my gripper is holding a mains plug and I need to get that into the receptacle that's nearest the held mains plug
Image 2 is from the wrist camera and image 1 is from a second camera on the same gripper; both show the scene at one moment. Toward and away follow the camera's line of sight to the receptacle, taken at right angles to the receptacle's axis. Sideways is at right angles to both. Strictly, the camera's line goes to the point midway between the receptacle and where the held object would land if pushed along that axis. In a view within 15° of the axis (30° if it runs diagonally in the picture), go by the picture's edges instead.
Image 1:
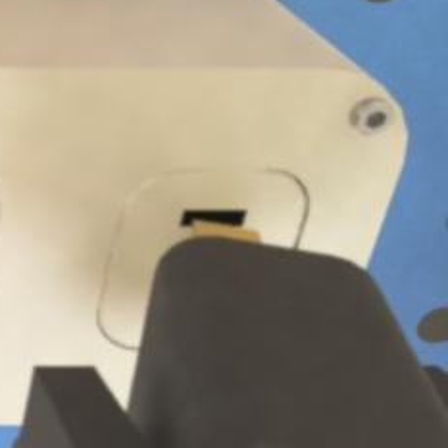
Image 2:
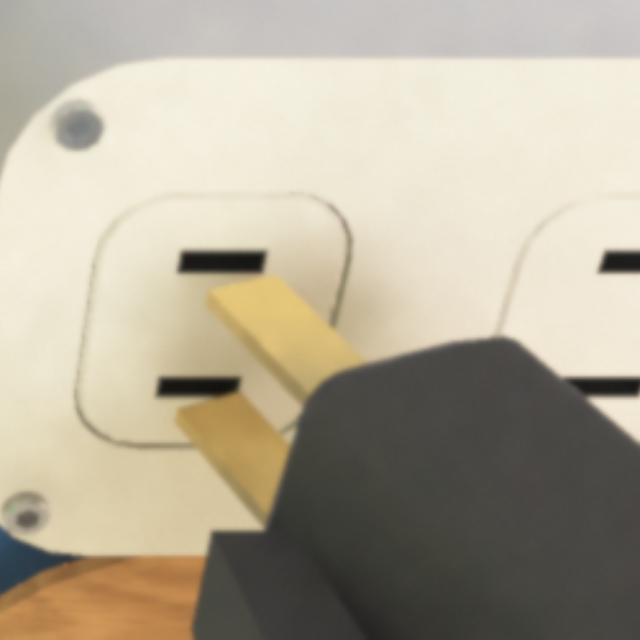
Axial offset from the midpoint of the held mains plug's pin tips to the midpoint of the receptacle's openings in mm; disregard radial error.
3 mm

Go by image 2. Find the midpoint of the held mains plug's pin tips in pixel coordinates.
(220, 346)

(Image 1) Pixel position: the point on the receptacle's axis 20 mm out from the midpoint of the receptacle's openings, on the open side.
(299, 399)

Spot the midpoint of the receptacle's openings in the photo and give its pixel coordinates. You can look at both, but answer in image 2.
(209, 326)

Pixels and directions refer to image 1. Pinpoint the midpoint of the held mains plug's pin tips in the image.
(212, 279)

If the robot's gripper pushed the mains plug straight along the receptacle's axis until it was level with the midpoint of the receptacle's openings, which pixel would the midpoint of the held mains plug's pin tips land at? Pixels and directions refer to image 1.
(200, 263)

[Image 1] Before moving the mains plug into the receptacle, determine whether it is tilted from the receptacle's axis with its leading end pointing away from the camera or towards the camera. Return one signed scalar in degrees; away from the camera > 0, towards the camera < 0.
16

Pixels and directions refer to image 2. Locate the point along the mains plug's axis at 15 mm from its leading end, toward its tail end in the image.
(349, 484)

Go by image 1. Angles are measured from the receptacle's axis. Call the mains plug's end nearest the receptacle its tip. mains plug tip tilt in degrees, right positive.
11

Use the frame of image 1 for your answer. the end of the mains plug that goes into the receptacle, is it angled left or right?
right

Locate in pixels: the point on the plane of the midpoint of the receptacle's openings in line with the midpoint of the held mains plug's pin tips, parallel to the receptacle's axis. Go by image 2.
(209, 326)

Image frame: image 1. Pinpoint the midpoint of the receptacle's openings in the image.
(200, 263)

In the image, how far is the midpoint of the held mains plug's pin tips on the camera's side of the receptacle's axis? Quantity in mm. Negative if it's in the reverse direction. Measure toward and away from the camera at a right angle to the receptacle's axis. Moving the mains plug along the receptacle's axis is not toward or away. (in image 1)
0
